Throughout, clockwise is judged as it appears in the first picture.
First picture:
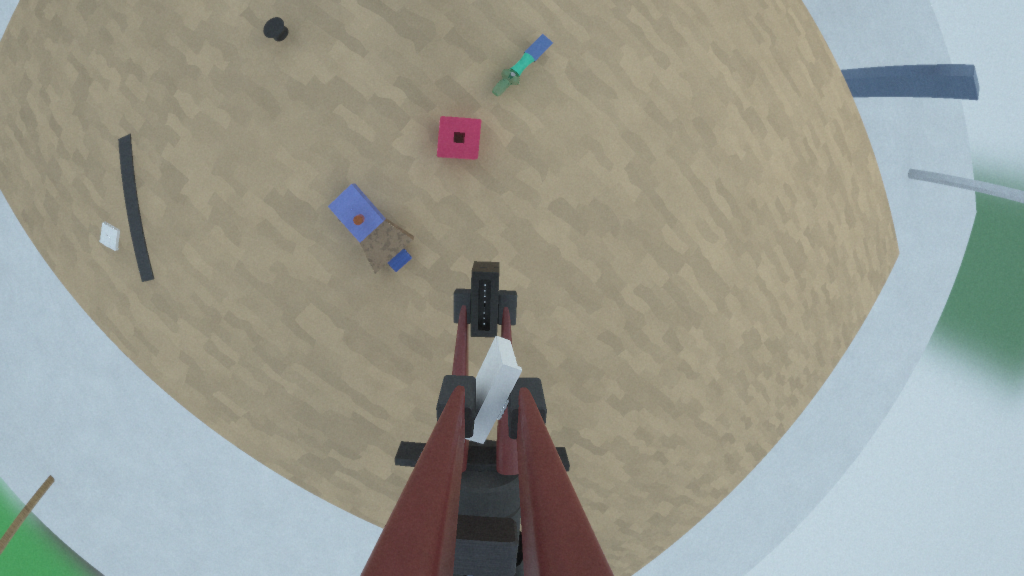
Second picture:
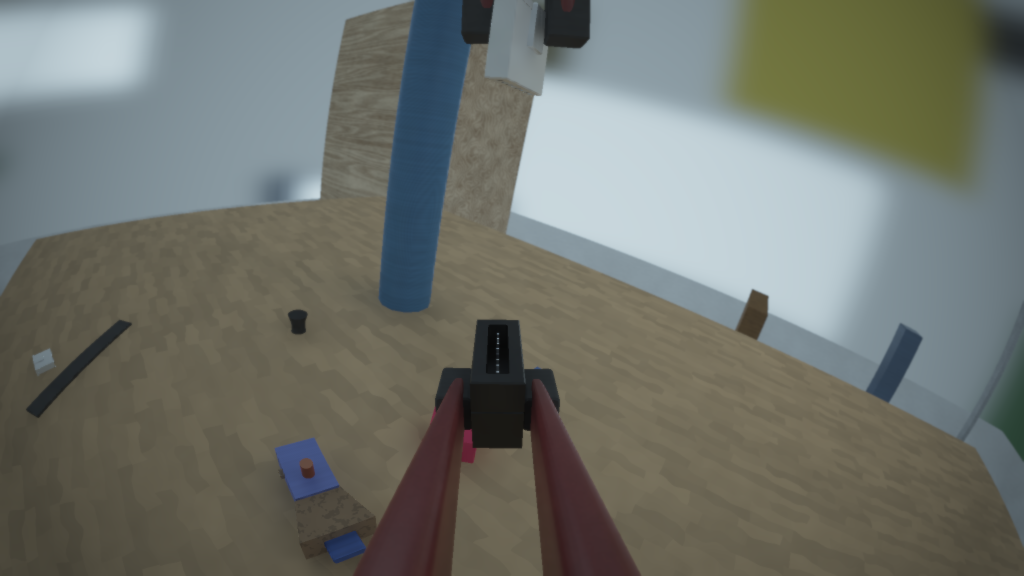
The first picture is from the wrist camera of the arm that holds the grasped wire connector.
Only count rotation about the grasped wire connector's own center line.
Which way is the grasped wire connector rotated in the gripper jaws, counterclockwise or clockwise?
Clockwise
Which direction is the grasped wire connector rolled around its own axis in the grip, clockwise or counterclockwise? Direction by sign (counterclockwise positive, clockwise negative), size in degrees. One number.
-22
